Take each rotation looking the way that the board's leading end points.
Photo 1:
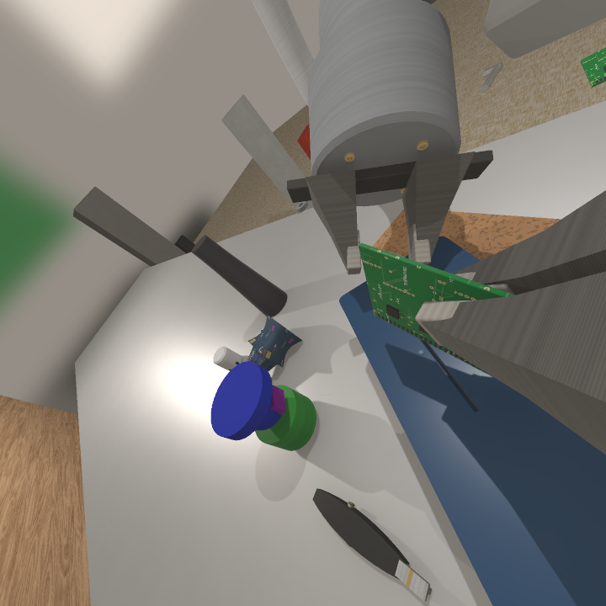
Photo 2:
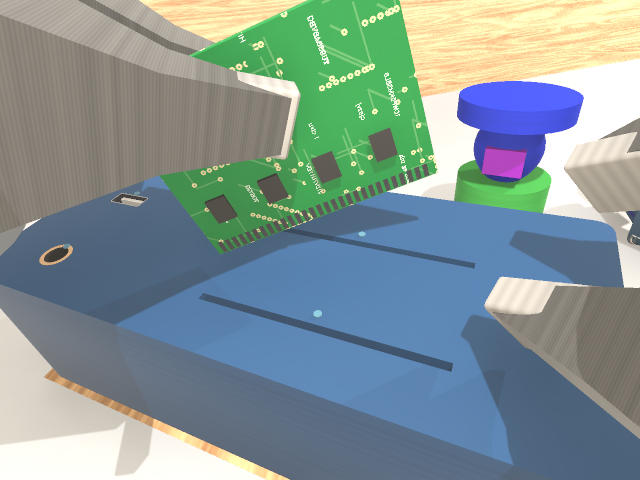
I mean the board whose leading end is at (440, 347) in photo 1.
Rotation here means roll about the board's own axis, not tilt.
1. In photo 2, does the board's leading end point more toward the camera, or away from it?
Away
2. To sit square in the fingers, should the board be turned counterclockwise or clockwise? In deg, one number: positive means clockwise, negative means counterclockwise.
-6
